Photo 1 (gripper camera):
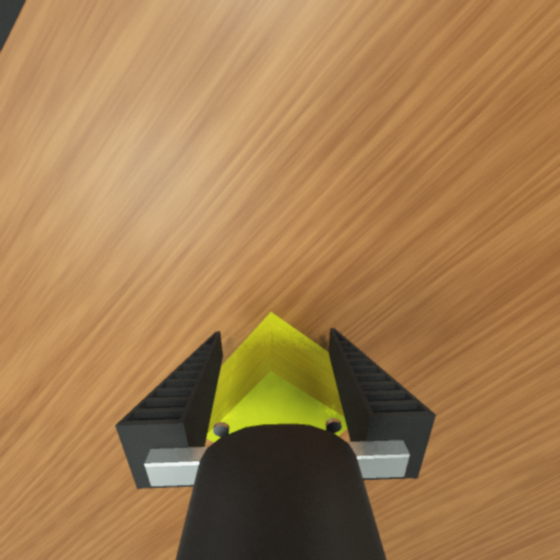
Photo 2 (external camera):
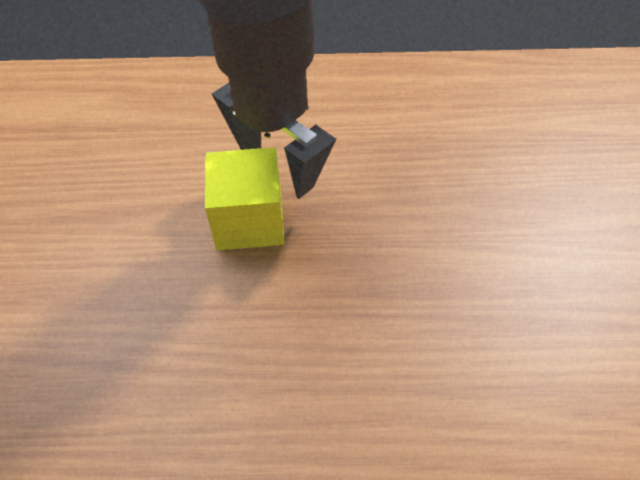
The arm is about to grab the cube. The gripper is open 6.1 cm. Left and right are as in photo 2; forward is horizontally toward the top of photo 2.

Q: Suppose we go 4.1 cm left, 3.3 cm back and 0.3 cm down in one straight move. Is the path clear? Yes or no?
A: No
